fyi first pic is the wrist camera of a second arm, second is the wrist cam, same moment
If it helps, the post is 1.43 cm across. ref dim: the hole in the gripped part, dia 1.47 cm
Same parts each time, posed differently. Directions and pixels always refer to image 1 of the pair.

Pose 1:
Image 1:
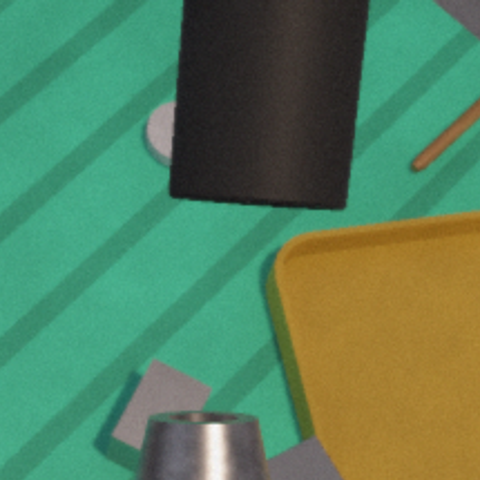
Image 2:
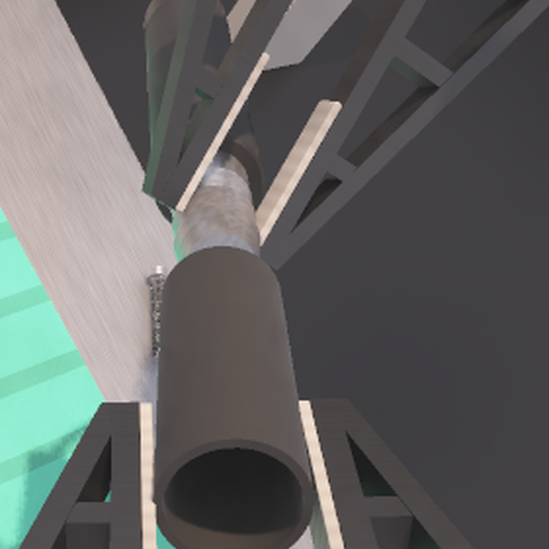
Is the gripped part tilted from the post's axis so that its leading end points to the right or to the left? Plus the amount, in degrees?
4° left
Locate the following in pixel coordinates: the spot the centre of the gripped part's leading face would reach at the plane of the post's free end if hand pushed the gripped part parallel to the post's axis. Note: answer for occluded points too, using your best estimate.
(250, 422)

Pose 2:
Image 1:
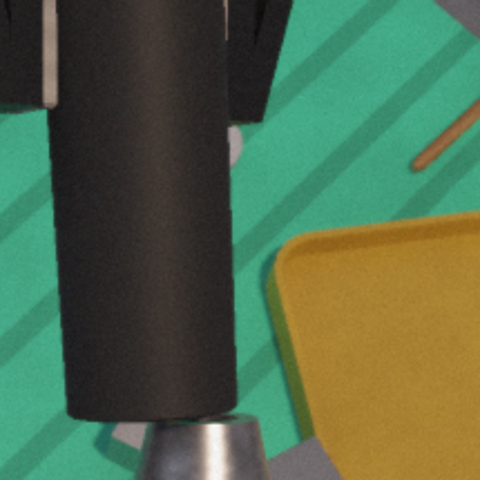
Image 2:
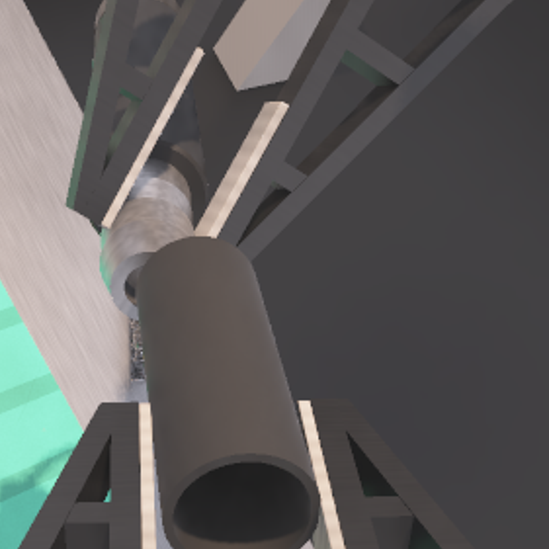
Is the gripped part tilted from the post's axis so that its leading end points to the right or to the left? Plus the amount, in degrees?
3° right
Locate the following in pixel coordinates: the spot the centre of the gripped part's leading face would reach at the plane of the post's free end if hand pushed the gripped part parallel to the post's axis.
(152, 422)
